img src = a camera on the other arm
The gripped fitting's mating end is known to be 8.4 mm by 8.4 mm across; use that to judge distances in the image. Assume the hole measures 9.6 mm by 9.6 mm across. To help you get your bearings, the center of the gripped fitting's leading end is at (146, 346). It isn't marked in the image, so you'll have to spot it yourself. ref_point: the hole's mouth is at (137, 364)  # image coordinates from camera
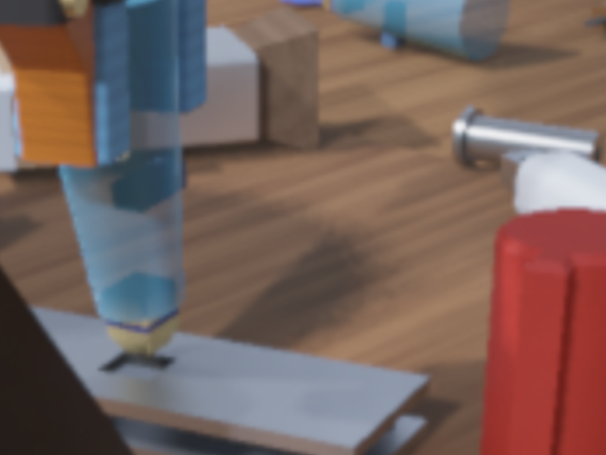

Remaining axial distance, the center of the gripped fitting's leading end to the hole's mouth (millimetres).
2.4 mm
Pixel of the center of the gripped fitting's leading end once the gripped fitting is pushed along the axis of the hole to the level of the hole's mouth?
(147, 360)
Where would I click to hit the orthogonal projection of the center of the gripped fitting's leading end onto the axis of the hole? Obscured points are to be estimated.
(136, 349)
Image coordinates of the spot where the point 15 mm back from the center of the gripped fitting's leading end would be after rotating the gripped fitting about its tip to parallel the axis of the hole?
(143, 253)
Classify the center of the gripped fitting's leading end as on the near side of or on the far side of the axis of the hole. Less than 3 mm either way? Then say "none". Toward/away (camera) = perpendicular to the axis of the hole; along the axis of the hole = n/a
none
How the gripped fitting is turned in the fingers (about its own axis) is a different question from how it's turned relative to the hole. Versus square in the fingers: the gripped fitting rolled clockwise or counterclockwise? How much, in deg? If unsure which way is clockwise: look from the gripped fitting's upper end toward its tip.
Unclear from this view: probably between 31° clockwise and 0°. A closer look or another angle would help.
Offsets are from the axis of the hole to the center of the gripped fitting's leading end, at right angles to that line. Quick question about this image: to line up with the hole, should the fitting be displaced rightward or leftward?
It should be displaced leftward.
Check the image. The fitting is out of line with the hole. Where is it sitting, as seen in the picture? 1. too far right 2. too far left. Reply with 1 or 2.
1
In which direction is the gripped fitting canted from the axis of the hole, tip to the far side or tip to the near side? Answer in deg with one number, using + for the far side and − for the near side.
3
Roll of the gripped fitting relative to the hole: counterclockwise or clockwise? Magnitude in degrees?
Can't tell exactly from this view: somewhere between 36° clockwise and 5° clockwise. A closer look or another angle would help.
